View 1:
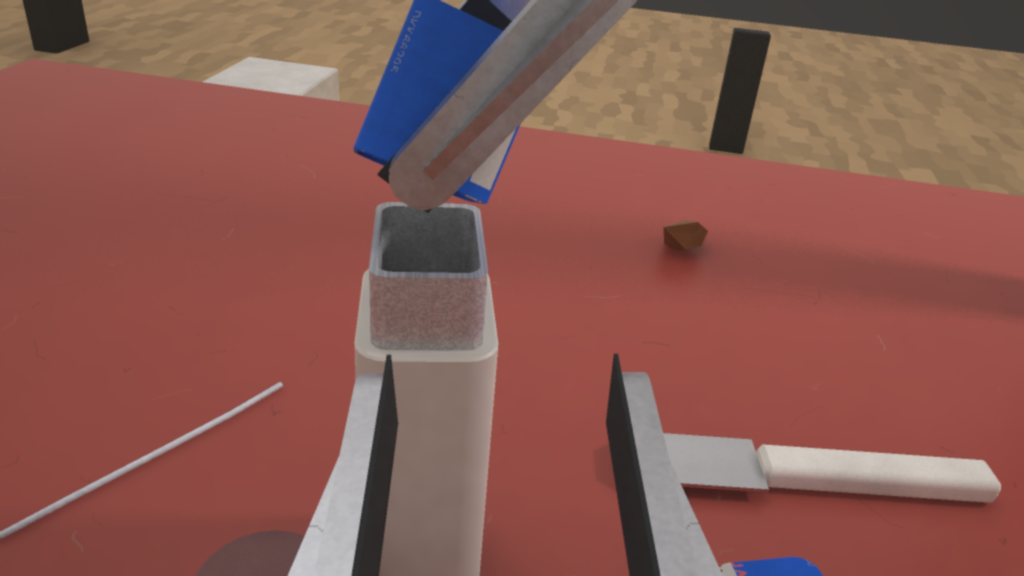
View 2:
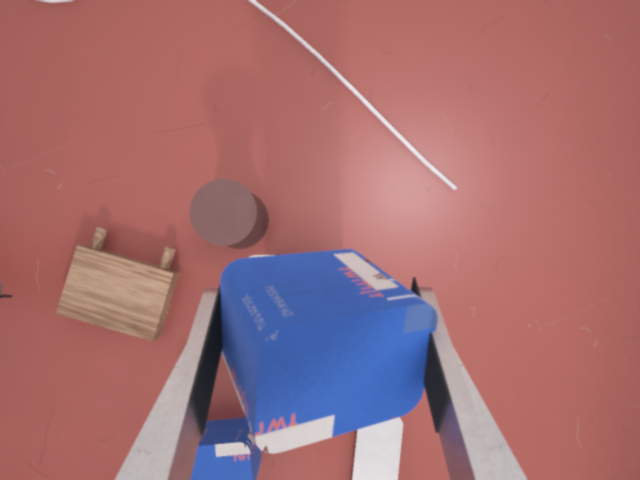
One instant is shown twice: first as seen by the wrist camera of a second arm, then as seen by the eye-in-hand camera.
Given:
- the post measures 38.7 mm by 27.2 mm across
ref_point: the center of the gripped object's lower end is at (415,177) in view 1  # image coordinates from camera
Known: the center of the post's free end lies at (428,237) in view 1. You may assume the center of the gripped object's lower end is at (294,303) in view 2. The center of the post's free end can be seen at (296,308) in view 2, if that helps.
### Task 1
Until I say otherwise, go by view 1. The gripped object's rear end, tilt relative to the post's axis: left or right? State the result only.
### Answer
right
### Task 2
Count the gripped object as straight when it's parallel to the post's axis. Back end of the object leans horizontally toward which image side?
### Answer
Right
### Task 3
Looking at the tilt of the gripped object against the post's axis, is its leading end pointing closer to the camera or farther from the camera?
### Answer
closer
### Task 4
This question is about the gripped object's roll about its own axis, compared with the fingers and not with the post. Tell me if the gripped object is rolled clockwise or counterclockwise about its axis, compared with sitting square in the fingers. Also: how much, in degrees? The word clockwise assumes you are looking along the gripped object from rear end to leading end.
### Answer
clockwise, 5°
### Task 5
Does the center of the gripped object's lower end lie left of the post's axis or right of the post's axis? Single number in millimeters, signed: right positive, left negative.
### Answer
-3.4
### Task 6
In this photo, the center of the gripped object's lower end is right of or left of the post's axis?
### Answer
left
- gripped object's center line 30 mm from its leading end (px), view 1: (464,58)
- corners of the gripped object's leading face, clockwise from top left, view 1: (352,147), (490,206), (463,200), (352,152)
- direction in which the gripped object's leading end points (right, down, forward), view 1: [-0.39, 0.92, 0.05]
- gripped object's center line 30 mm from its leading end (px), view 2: (342,364)
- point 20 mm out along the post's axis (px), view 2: (293,317)
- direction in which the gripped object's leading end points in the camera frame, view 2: [-0.41, -0.34, 0.85]
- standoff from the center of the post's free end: 15.8 mm
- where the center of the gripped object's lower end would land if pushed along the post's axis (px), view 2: (296,297)
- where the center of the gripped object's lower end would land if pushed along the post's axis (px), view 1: (414,236)
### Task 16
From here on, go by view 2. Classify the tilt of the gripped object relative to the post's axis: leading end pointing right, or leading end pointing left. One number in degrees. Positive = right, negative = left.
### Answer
-24
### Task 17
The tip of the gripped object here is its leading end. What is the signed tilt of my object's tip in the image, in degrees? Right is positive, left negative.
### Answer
-24°
